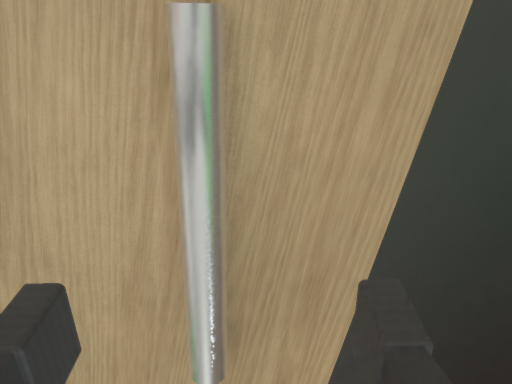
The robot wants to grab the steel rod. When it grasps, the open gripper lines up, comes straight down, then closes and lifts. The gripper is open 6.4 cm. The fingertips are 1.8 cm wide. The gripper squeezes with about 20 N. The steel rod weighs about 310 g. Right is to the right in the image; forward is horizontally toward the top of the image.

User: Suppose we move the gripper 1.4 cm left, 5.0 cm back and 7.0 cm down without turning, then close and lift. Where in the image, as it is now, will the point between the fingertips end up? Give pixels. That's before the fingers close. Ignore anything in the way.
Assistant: [202, 293]

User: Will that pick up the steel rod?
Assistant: Yes.
